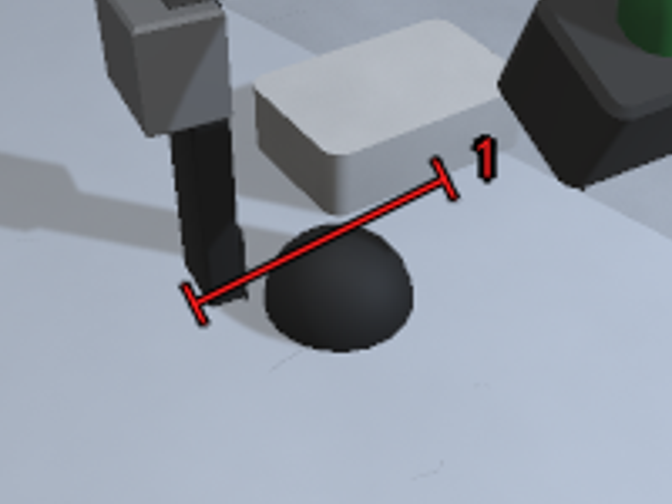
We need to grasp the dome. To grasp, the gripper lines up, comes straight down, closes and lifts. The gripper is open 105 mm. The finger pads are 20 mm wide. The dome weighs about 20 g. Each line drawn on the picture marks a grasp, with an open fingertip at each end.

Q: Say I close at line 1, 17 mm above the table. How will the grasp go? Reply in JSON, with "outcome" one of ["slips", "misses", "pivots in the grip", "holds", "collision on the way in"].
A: {"outcome": "slips"}
